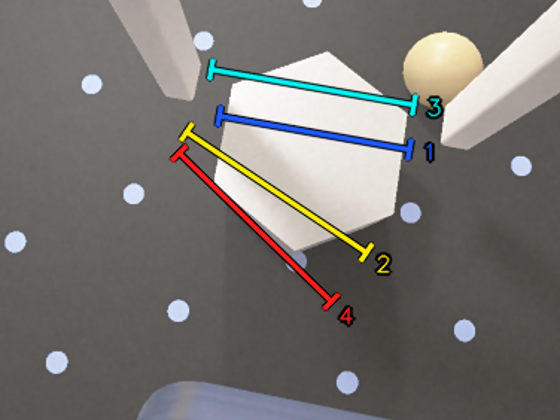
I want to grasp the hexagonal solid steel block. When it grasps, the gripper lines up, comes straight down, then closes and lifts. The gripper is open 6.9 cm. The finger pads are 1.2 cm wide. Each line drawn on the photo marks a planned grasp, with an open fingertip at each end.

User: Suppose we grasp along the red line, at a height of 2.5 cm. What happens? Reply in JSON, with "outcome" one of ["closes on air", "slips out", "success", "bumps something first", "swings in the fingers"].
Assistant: {"outcome": "slips out"}
